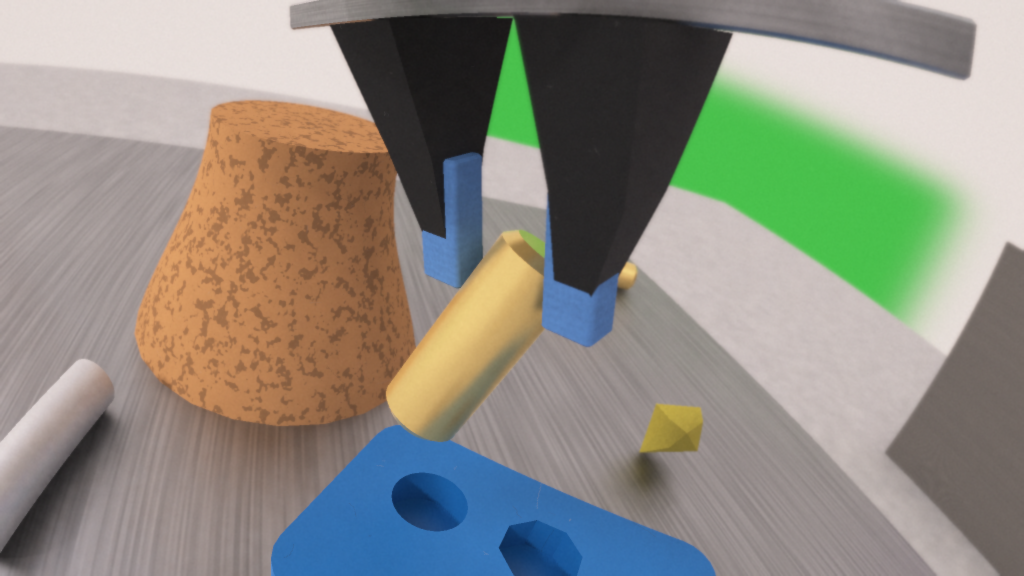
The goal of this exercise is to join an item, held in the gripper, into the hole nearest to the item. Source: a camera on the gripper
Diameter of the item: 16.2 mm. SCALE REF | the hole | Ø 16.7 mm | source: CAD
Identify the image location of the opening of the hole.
x=430, y=500
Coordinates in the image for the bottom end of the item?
x=416, y=416
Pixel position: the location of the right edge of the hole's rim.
x=467, y=511
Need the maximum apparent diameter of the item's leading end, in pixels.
62 px
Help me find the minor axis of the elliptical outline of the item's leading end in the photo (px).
33 px
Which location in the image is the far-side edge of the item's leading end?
x=421, y=401
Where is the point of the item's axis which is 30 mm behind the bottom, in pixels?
x=506, y=302
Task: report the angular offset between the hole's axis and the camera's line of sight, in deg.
42°
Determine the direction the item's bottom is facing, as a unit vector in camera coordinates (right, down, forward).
[-0.60, 0.76, 0.27]
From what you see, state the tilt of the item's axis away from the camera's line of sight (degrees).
57°
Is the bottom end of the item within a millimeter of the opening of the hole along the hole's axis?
No
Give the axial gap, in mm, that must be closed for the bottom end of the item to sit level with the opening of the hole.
19 mm
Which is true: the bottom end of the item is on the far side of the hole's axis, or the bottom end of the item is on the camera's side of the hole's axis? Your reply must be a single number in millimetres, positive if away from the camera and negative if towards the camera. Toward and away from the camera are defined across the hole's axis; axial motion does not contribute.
3
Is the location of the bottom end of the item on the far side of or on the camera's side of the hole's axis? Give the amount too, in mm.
Far side, 3 mm
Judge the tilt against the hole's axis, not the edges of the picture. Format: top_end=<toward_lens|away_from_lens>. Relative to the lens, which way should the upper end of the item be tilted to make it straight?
top_end=toward_lens
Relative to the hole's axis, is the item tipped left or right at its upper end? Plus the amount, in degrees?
Right, 19°
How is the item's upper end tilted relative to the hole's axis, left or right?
Right
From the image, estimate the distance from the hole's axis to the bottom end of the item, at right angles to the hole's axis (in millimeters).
8 mm
